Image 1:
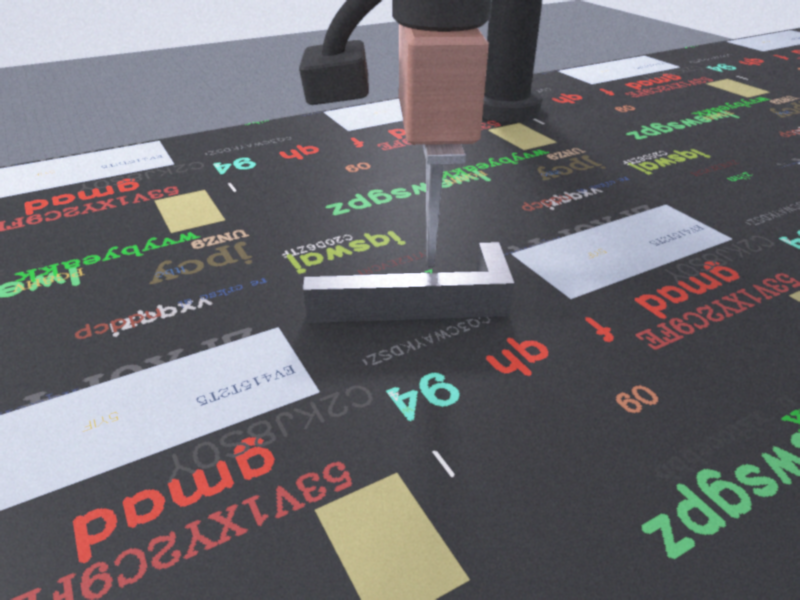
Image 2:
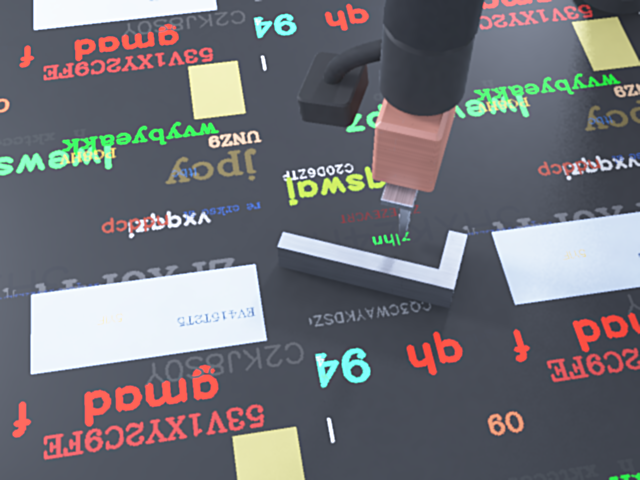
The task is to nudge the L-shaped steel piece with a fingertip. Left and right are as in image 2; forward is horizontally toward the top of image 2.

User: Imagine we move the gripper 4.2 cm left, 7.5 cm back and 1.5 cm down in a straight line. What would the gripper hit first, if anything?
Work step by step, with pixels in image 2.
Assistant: Path of the gripper's tip: (403, 233) to (352, 322)
Height above the table: 1.1 cm to -0.4 cm
After 3.3 cm, a finger hits the L-shaped steel piece at (381, 256).
Answer: The L-shaped steel piece
